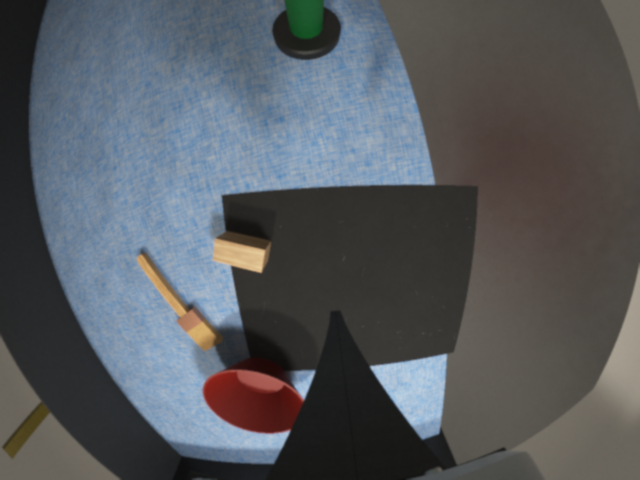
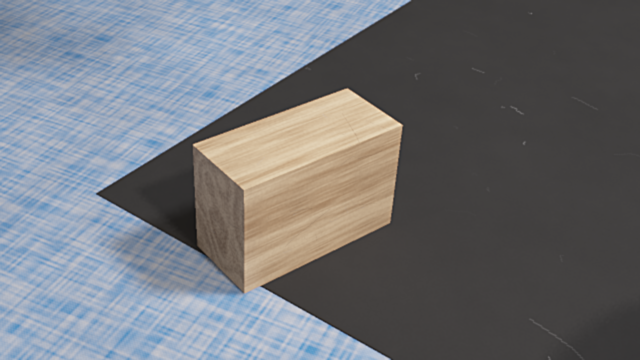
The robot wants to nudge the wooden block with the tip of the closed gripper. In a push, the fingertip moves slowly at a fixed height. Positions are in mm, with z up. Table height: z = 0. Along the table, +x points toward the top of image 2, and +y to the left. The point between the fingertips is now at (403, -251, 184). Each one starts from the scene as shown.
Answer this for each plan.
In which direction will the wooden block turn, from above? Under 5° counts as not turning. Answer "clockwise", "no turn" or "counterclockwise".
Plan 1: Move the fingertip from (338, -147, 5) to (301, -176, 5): counterclockwise
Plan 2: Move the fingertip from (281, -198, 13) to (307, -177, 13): clockwise
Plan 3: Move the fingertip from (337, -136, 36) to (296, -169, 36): counterclockwise
